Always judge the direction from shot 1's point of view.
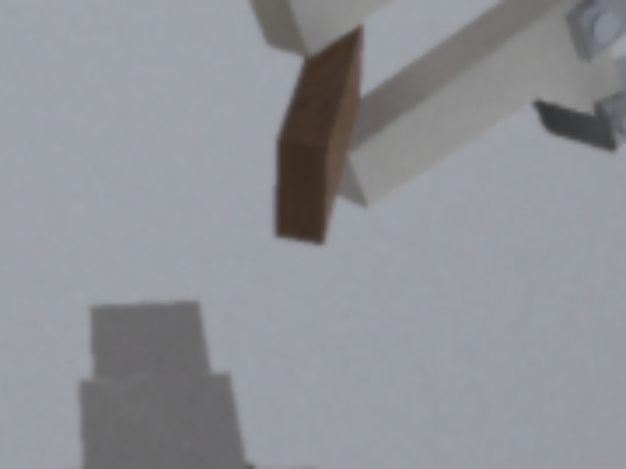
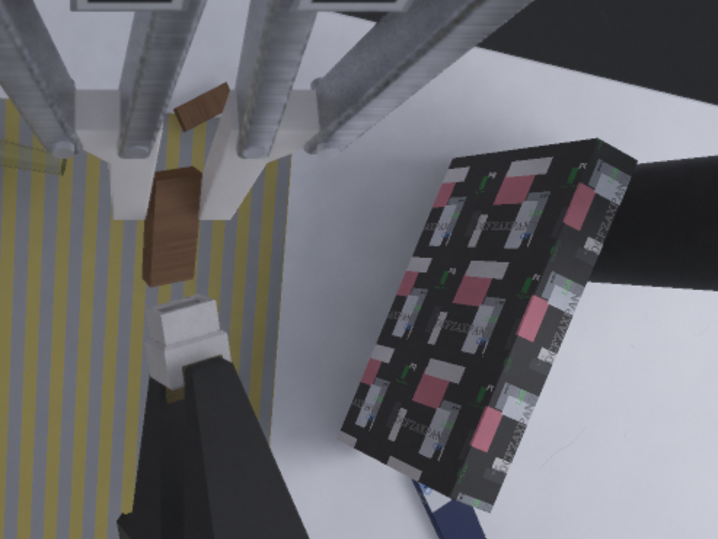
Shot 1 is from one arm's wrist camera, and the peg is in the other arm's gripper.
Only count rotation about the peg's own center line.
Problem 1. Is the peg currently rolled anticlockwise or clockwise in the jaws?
clockwise
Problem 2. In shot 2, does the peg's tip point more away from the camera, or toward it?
away
